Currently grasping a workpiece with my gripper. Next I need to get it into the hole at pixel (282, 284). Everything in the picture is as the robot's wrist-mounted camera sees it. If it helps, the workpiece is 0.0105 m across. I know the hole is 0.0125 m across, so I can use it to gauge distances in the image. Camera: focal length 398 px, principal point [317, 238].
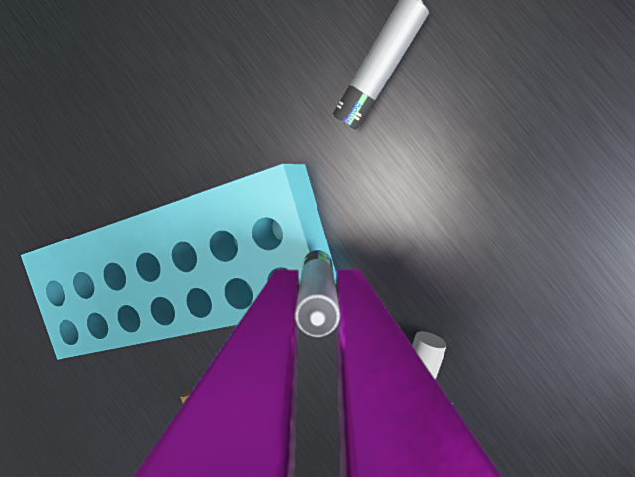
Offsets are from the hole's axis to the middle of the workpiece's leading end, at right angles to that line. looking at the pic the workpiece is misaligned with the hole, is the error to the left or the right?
to the right
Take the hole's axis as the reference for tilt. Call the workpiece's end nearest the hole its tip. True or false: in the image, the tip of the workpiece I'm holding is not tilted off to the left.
False
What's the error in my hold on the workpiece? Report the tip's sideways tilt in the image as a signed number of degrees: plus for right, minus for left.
-19°
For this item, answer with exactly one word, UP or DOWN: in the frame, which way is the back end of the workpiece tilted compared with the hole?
DOWN
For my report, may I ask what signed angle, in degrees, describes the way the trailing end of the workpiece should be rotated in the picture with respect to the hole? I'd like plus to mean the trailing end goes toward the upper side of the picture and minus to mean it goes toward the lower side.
+2°
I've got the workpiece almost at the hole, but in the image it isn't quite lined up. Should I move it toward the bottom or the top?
bottom
